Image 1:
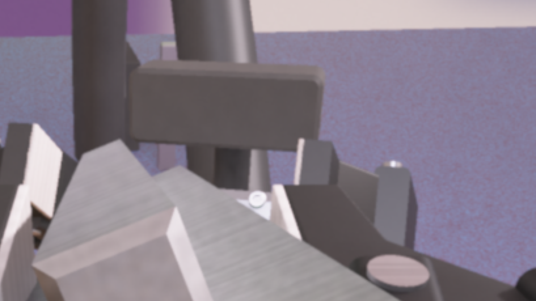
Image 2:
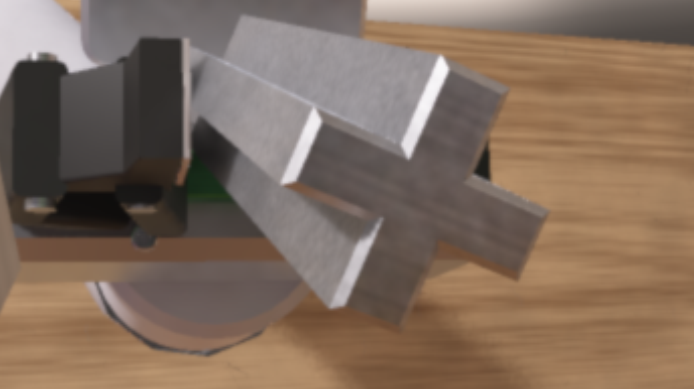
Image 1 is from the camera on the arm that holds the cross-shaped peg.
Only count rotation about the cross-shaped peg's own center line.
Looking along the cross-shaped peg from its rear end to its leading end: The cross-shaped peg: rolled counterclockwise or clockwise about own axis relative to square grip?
Counterclockwise
